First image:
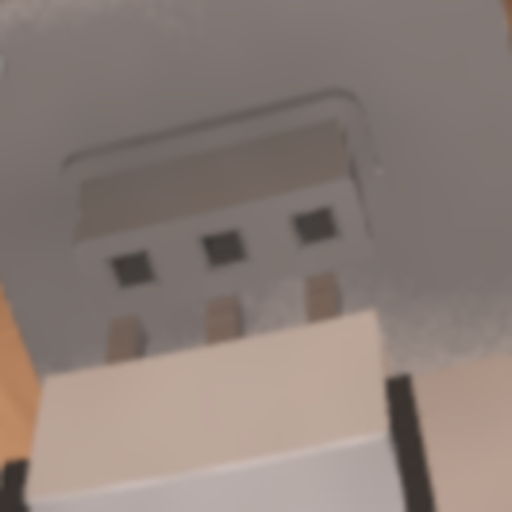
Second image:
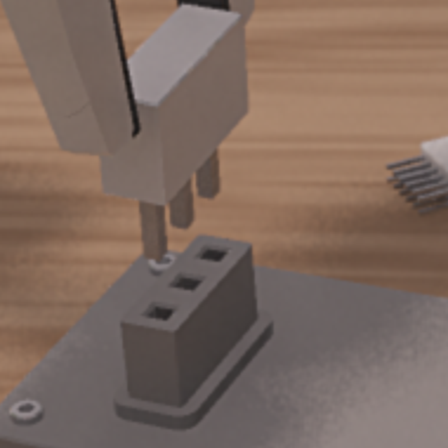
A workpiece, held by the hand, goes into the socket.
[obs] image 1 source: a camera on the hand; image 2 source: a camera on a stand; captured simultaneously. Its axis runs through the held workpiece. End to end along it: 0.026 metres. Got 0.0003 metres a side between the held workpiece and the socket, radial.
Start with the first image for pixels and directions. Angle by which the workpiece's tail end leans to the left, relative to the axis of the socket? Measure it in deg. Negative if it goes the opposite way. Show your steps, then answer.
Leading end at (225, 308)
20 mm back along its center line: (222, 464)
If it were straight, that would be at (230, 453)
The difference has a component of 8.5 px to the left
At about 14.43 px/mm, that's 8.5 / 14.43 = 0.6 mm
Its tail end leans asin(0.6 / 20) = 2° that way, so its leading end points to the right
Answer: 2
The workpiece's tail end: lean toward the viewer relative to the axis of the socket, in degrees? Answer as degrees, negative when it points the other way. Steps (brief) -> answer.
Leading end at (225, 308)
20 mm back along its center line: (222, 464)
If it were straight, that would be at (230, 453)
The difference has a component of 11.7 px away from the viewer
At about 10.98 px/mm, that's 11.7 / 10.98 = 1.1 mm
Its tail end leans asin(1.1 / 20) = 3° that way, so its leading end points toward the viewer
Answer: -3
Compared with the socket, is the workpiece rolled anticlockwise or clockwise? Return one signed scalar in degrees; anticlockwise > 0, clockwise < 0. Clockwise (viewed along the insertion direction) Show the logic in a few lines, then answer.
Across its leading end, its midline runs from (114, 331) to (338, 283)
Matched to the socket, that would run from (114, 331) to (338, 283)
So it's rolled about 0°
Answer: 0
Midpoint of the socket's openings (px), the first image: (224, 252)
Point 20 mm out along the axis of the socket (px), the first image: (228, 381)
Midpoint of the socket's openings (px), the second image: (187, 281)
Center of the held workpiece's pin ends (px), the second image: (182, 223)
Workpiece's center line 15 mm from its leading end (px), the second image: (175, 126)
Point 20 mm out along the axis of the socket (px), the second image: (174, 149)
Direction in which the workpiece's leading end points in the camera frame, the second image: [0.09, 0.83, 0.55]
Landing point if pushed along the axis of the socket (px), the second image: (188, 282)
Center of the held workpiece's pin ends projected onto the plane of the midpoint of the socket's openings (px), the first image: (223, 254)
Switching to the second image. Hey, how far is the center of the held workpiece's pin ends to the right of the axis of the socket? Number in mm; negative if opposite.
0.1
